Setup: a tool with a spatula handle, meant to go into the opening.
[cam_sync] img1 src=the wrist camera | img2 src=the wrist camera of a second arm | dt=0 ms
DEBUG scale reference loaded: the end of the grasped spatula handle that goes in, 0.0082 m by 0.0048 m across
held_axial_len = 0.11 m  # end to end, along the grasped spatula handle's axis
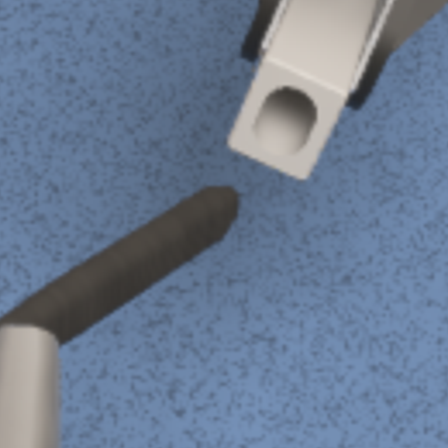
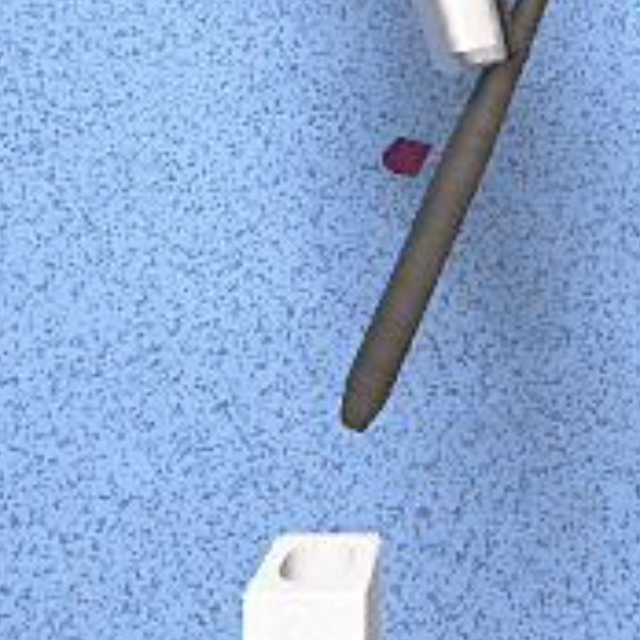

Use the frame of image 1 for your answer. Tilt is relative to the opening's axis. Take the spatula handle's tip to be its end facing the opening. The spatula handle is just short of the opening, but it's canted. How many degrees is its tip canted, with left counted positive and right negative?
-23°

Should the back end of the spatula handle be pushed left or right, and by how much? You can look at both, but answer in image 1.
Right, 23°

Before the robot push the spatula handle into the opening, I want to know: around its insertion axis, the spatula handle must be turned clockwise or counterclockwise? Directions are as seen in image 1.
Clockwise

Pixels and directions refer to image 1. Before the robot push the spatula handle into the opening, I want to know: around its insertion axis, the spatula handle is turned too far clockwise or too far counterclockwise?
Too far counterclockwise

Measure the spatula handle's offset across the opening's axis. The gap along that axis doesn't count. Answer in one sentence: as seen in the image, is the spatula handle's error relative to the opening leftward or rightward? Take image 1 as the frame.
Its error is leftward.

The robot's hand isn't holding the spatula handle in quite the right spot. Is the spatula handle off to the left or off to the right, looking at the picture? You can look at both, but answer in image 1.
It's off to the left.

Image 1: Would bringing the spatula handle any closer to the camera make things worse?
No
